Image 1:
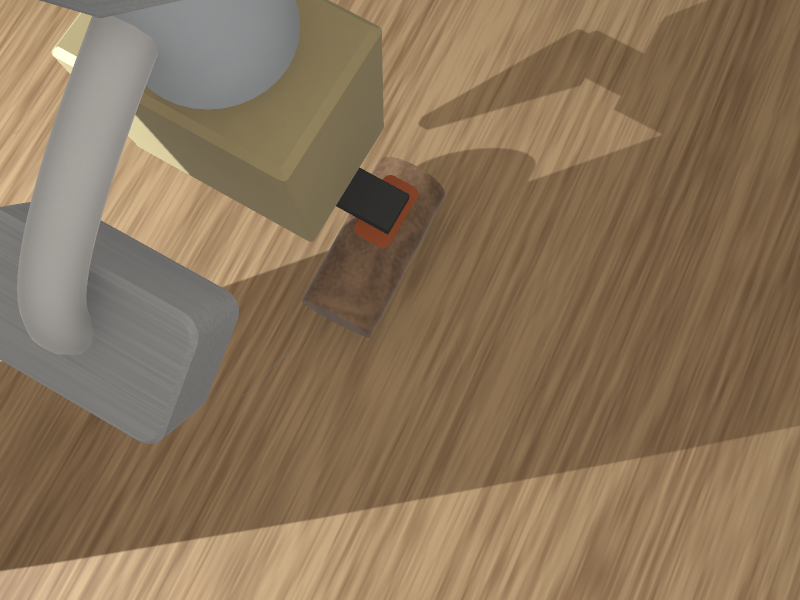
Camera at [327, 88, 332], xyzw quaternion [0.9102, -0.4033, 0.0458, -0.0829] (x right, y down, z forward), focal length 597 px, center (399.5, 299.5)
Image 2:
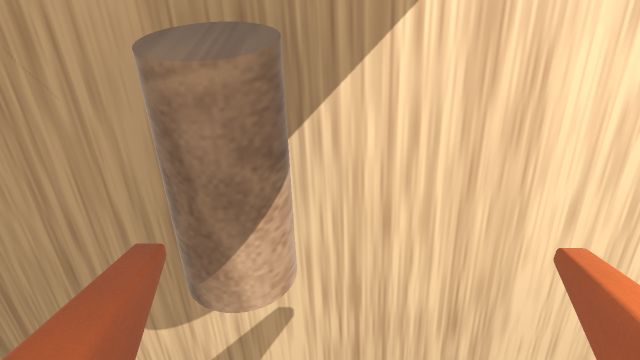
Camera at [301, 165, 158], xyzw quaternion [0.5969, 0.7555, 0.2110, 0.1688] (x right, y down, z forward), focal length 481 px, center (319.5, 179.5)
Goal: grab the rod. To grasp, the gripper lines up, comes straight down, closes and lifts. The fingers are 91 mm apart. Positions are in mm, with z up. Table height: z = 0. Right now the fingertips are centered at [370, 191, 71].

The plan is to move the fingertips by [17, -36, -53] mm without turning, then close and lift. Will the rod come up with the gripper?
Yes
